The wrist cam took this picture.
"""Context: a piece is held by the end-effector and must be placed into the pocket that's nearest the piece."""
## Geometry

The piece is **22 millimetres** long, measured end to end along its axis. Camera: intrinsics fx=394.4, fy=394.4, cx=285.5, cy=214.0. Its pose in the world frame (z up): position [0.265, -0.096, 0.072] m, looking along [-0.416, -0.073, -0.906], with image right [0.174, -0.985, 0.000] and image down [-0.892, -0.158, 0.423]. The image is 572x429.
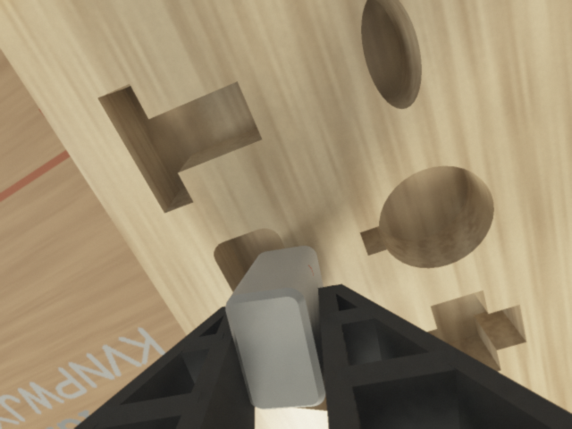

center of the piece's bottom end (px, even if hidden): (294, 293)
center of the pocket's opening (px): (262, 278)
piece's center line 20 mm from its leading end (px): (276, 348)
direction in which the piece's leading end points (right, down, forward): [0.16, -0.23, 0.96]
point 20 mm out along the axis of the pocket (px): (255, 350)
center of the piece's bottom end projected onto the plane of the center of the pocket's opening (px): (294, 285)
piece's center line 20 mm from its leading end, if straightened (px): (297, 371)
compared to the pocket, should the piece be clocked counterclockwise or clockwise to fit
counterclockwise
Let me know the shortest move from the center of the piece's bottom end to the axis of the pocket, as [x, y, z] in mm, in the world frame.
[0.5, 6.8, 0.0]
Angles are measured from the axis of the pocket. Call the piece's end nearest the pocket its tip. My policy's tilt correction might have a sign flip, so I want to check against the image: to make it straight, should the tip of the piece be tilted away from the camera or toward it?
The tip should be tilted toward the camera.
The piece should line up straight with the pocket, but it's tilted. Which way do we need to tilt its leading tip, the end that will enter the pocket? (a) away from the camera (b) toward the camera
b
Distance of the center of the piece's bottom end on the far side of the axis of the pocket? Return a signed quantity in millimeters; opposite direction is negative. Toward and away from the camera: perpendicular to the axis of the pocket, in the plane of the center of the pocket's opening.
1.5
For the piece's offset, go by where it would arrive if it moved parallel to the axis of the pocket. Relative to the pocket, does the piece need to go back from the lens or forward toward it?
Forward toward the lens, 1.5 mm.
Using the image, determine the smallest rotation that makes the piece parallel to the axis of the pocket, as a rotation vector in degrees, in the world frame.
[11, -10, 0]
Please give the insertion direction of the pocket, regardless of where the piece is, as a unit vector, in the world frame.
[0.00, 0.00, -1.00]
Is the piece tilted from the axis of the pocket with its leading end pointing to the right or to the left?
right
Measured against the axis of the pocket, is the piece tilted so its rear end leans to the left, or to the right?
left
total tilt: 15°
